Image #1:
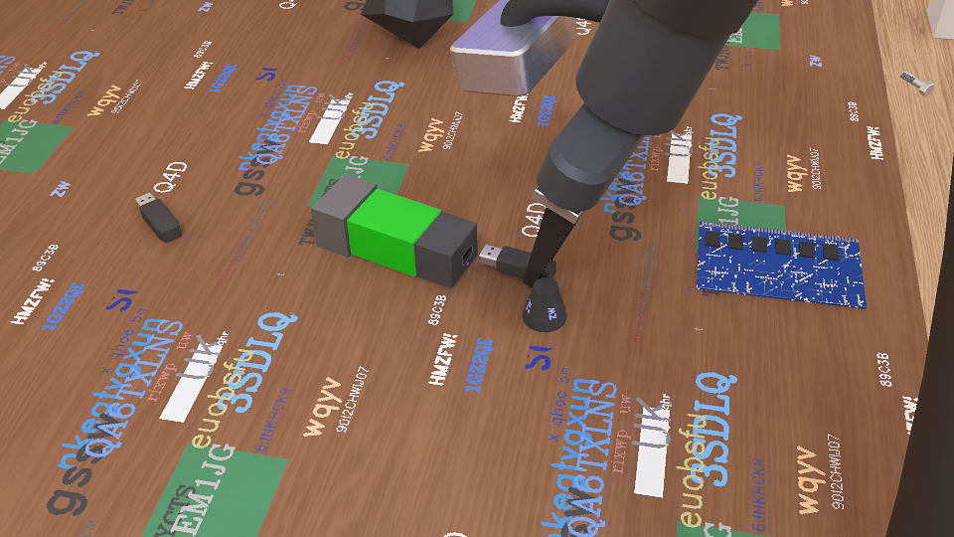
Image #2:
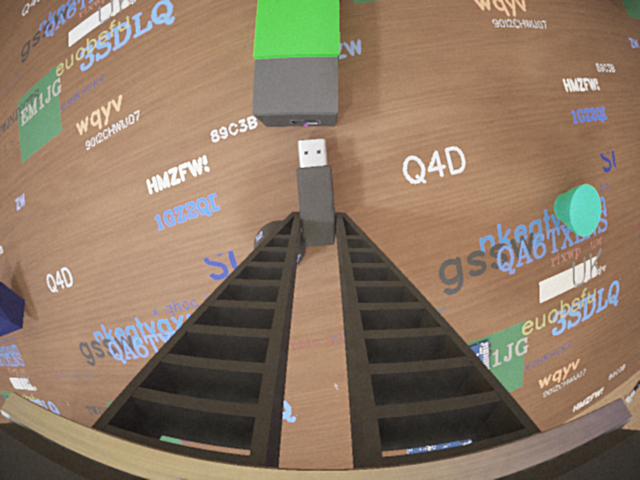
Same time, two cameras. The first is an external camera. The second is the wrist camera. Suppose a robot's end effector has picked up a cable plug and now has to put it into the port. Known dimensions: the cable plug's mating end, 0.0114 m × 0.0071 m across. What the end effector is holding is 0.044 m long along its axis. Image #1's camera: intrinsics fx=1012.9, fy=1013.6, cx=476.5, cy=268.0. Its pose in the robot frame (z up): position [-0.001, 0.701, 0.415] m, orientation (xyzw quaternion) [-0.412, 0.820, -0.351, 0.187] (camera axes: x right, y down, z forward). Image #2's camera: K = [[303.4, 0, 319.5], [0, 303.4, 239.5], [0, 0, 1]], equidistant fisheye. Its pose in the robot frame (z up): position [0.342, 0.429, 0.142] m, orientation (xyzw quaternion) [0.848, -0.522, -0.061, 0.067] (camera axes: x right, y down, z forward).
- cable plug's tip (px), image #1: [482, 253]
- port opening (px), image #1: [467, 255]
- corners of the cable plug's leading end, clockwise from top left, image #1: [486, 243], [486, 252], [478, 263], [478, 254]
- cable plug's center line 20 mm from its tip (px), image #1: [514, 262]
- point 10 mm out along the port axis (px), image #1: [482, 260]
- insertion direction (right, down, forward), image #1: [-0.88, -0.31, 0.35]
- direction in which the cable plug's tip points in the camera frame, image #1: [-0.92, -0.26, 0.28]
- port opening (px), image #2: [305, 121]
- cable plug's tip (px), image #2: [311, 140]
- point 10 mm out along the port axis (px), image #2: [304, 144]
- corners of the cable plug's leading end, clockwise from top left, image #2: [297, 140], [325, 138], [325, 140], [298, 143]
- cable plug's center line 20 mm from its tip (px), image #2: [315, 188]
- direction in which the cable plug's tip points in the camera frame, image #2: [-0.08, -0.98, -0.19]
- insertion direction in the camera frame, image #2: [0.01, -0.98, -0.18]
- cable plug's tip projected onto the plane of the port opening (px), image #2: [311, 120]
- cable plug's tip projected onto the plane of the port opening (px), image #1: [469, 249]
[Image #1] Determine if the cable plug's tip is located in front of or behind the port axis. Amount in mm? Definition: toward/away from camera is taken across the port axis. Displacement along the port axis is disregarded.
behind, 0.2 mm
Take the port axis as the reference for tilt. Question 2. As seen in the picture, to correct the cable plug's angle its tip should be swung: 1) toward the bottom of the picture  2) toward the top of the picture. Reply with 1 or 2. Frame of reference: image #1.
2
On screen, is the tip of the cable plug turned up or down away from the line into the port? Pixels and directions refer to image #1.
down
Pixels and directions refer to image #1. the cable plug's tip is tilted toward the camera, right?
yes
